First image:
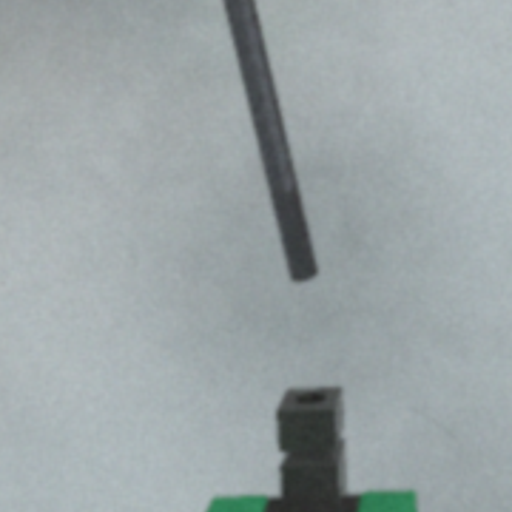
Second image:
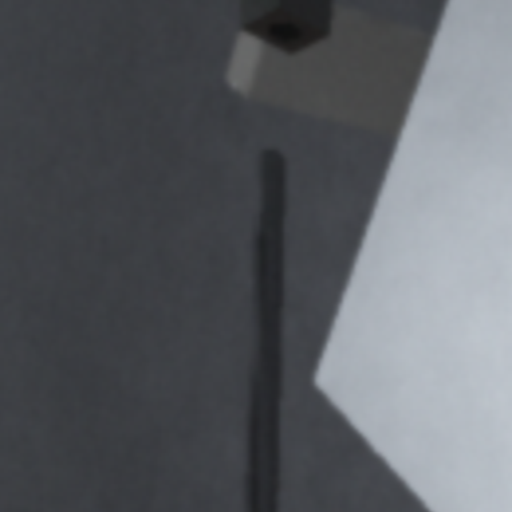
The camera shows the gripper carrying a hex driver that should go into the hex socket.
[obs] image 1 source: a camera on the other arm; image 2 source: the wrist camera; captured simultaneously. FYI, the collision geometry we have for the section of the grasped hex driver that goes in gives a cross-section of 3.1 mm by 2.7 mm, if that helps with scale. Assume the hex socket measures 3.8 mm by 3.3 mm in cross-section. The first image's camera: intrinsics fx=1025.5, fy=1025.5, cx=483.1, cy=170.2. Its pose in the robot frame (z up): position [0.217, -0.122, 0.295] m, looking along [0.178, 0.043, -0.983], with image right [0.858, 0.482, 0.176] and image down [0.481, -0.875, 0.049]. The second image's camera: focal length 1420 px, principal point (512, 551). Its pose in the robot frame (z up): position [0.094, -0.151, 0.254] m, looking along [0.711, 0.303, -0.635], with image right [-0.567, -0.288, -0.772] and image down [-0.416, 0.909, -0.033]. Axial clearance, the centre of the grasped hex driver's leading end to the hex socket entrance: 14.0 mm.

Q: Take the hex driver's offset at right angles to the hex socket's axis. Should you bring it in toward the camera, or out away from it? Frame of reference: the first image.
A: Out away from it
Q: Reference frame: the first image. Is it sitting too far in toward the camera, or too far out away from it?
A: Too far in toward the camera
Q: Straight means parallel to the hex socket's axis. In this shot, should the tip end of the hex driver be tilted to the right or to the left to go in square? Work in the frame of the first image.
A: It should be tilted to the left.
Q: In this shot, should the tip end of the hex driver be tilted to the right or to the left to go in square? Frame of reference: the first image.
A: It should be tilted to the left.
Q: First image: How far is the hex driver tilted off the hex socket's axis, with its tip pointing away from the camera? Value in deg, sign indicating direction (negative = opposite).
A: 4
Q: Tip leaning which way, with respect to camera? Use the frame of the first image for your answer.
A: Away from the camera.
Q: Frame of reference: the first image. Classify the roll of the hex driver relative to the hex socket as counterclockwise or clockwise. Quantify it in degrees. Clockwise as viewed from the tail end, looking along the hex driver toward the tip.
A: Can't tell exactly from this view: probably between 31 deg clockwise and 2 deg counterclockwise. A closer look or another angle would help.
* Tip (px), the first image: (305, 278)
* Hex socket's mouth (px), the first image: (310, 398)
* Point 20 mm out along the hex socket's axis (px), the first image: (301, 221)
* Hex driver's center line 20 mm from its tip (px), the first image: (262, 98)
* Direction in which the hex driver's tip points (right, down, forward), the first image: [0.18, 0.95, 0.24]
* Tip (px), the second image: (270, 156)
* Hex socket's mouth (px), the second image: (285, 31)
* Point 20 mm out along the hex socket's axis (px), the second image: (277, 215)
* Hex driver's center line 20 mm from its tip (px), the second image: (265, 332)
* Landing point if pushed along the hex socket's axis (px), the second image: (276, 28)
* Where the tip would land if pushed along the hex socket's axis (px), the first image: (311, 401)
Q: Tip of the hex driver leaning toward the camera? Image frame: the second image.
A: No
